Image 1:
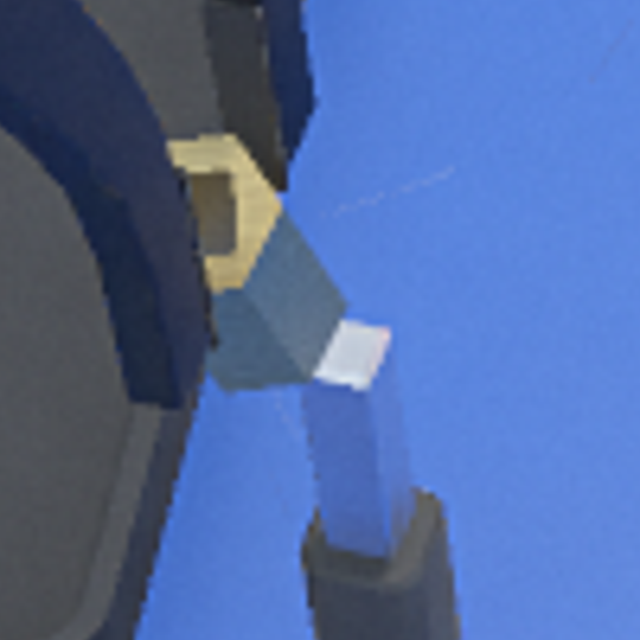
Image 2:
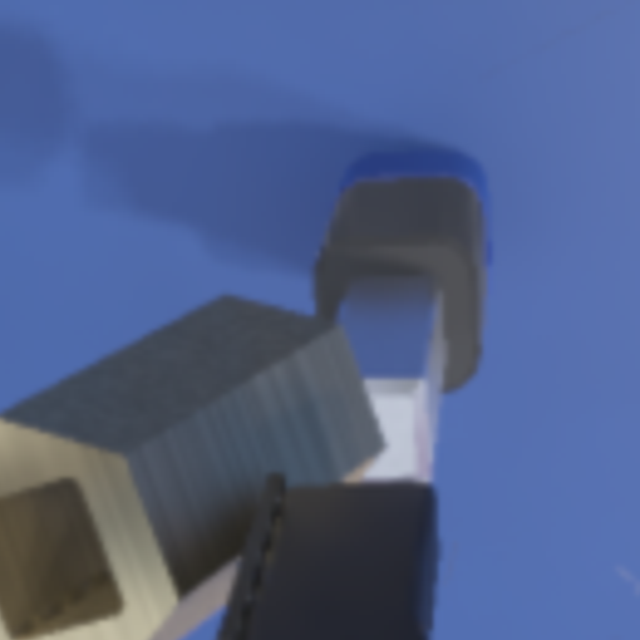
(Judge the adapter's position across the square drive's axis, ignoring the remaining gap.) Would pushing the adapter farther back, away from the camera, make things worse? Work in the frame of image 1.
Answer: No
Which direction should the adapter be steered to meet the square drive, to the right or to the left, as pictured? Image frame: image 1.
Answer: It should be steered to the right.
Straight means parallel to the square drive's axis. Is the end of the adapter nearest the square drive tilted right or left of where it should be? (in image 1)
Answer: right
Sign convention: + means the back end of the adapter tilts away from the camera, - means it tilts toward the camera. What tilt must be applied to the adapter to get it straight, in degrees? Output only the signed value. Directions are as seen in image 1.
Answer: +18
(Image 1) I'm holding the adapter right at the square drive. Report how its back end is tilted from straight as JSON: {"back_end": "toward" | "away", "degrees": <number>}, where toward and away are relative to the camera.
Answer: {"back_end": "toward", "degrees": 18}
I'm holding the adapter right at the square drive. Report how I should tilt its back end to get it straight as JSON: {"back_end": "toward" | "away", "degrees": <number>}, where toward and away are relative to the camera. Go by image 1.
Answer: {"back_end": "away", "degrees": 18}
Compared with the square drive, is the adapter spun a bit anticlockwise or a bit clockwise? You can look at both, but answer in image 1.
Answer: anticlockwise
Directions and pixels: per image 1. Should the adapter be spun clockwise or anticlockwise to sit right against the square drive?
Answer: clockwise
